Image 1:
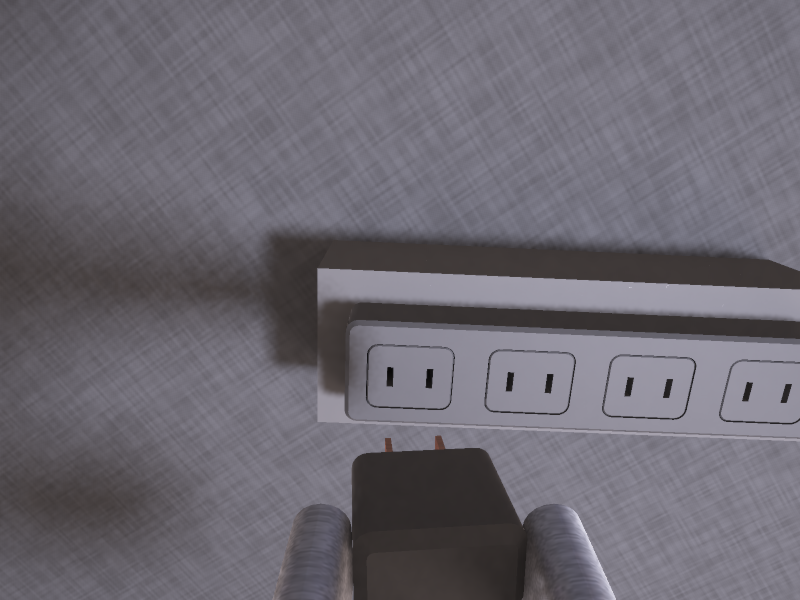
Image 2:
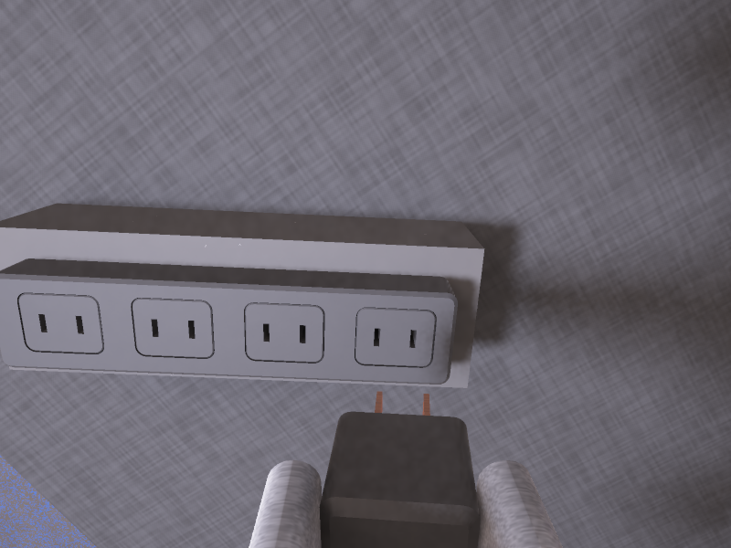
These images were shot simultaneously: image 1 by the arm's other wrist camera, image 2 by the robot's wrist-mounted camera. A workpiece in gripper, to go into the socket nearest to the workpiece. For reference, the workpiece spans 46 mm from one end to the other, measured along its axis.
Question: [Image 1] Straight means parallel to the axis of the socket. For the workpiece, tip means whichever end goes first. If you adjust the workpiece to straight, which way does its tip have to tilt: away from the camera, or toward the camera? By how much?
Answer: Toward the camera, 3 degrees

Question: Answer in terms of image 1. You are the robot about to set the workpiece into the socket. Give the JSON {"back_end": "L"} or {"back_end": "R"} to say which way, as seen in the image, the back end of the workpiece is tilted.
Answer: {"back_end": "R"}

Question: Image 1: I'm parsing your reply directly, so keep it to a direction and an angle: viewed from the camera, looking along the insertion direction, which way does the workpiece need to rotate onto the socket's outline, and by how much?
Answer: clockwise 3°

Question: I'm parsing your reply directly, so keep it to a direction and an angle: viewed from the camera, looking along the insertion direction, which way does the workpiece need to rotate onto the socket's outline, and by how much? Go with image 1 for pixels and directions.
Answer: clockwise 3°

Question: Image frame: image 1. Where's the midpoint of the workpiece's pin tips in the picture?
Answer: (412, 447)

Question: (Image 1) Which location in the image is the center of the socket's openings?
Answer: (409, 377)

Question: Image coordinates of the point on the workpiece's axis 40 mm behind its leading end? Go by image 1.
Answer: (437, 556)

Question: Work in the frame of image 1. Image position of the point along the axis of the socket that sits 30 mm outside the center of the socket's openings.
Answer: (411, 426)

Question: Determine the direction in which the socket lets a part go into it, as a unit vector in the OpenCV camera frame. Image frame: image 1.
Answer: [0.00, -0.30, 0.95]

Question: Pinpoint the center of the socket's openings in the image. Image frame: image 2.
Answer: (395, 338)

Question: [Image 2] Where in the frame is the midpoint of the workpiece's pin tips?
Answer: (402, 401)

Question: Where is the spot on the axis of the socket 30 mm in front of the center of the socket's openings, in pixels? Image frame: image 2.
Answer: (400, 382)

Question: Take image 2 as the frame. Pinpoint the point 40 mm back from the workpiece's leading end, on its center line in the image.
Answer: (398, 519)

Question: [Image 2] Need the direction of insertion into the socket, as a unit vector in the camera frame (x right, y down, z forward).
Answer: [0.00, -0.31, 0.95]

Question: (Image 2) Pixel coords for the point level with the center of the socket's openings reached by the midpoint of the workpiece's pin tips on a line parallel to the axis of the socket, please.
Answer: (394, 338)

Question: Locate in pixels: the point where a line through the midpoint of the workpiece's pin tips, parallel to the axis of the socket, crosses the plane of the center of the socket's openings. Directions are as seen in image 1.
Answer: (410, 377)
